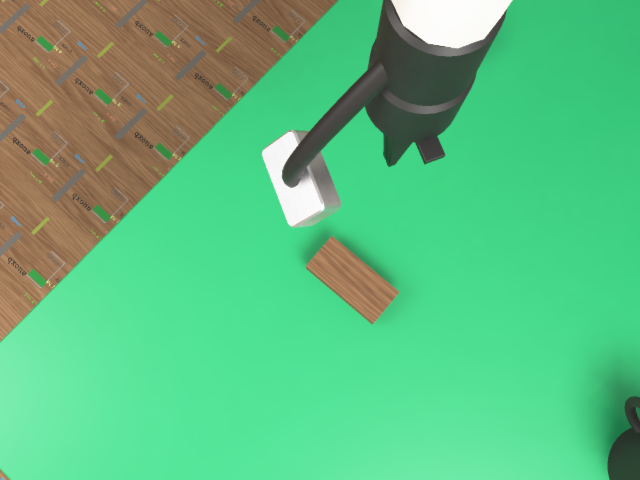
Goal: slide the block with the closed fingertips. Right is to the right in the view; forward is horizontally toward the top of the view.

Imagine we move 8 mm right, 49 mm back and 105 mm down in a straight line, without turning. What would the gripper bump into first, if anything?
Nothing
